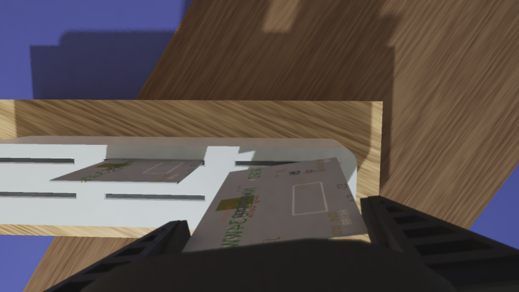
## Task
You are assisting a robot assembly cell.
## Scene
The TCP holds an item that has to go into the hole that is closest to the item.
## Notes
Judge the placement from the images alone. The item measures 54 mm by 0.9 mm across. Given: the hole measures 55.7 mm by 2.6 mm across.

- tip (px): x=282, y=165
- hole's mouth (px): x=287, y=164
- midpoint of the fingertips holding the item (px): x=272, y=218
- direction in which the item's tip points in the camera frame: [0.09, -0.21, 0.97]
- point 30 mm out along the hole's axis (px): x=288, y=174
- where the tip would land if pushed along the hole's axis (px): x=282, y=161
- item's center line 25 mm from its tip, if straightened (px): x=282, y=175

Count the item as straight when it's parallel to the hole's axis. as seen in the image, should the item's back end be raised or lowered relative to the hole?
it should be raised.

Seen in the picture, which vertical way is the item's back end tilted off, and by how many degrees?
Down, 5°

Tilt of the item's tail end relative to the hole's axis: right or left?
left

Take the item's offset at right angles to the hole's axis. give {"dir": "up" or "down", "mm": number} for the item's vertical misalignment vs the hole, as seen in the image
{"dir": "up", "mm": 1.5}

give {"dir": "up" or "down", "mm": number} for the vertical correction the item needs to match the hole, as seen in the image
{"dir": "down", "mm": 1.5}

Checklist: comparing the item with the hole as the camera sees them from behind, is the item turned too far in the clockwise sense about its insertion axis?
No

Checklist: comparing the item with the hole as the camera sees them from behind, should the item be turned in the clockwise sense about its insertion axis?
Yes
